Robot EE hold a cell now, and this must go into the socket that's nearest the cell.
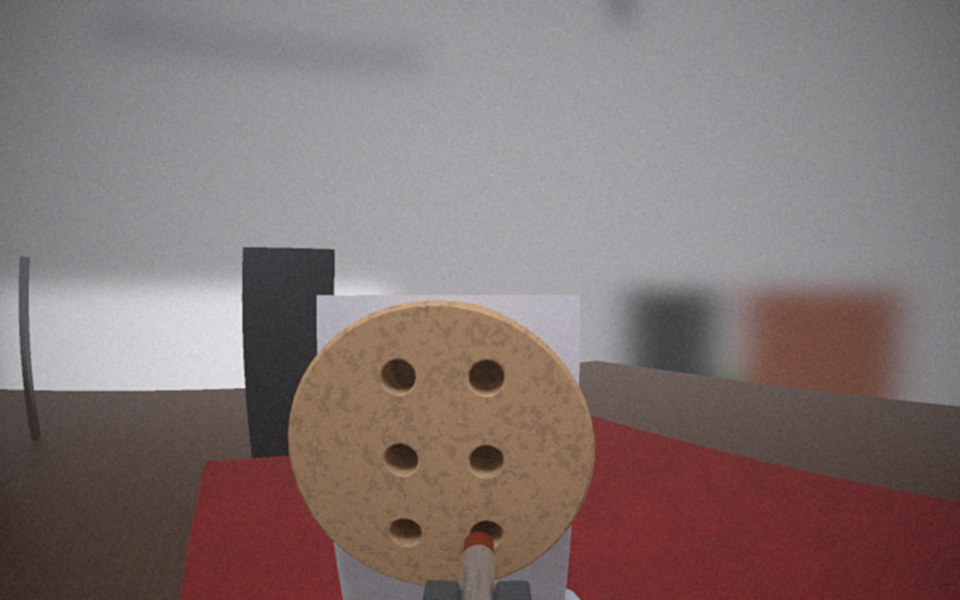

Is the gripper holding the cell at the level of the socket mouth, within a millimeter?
no

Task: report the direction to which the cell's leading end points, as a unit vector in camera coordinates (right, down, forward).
[0.00, -0.02, 1.00]

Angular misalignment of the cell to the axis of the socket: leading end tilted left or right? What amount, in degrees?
0°

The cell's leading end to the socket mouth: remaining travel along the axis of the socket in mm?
3 mm

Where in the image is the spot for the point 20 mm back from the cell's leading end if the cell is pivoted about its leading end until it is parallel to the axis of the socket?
(478, 575)

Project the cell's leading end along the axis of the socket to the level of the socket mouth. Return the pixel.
(478, 539)

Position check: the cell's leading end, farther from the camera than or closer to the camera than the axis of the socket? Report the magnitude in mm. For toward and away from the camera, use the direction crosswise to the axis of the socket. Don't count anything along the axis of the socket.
2 mm farther

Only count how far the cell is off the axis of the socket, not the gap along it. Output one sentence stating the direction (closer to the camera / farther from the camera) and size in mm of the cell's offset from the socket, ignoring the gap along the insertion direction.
The cell is 2 mm farther from the camera.

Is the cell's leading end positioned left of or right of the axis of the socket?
left

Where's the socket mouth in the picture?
(486, 535)

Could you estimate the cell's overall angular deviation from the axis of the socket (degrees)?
0
